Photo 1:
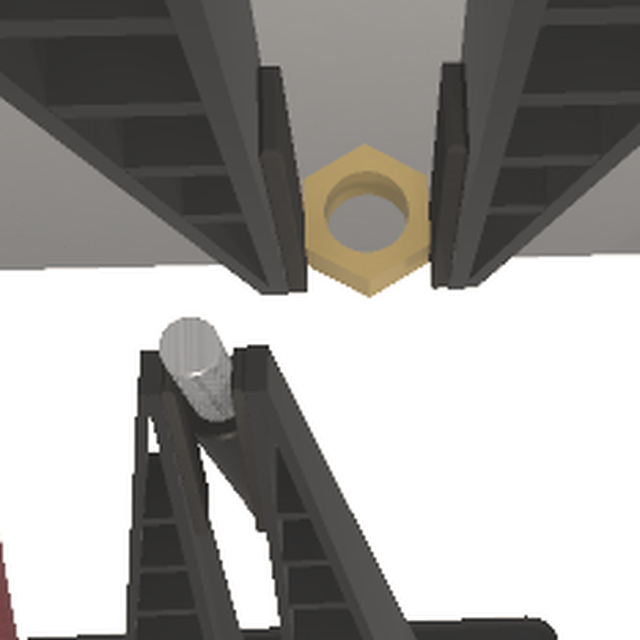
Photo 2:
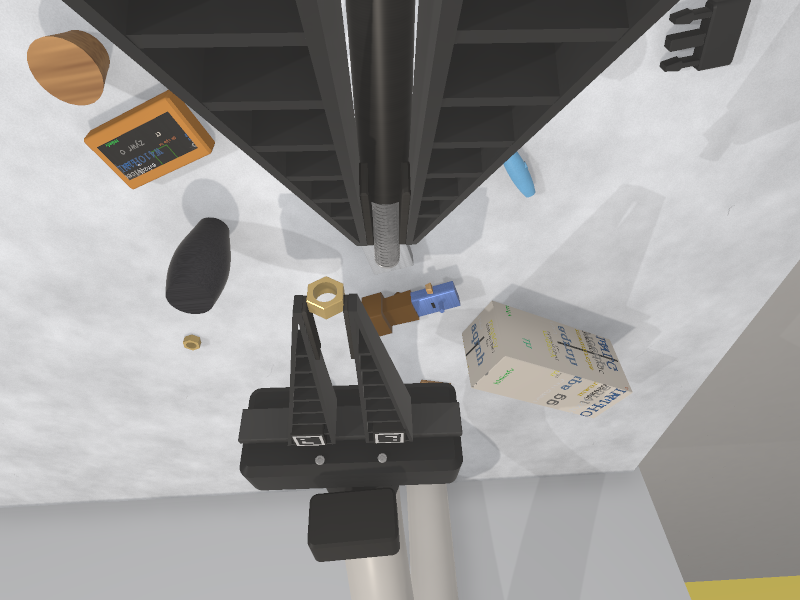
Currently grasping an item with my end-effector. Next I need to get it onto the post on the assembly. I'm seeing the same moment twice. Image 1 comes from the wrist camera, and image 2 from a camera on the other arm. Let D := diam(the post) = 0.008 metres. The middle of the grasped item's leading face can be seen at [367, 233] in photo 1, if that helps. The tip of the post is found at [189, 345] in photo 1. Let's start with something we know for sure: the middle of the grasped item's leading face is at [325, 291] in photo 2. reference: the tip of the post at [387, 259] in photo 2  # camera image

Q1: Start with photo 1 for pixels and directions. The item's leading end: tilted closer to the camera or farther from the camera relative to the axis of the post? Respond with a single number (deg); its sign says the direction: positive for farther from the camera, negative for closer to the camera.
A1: 0
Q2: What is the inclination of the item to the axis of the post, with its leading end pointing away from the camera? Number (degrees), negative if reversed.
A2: 0
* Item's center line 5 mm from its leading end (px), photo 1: [366, 217]
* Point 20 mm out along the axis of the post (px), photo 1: [163, 299]
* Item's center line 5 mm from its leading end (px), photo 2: [326, 299]
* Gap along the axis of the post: 24 mm
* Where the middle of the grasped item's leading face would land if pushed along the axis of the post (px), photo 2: [315, 247]
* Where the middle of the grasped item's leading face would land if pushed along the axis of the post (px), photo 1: [369, 297]
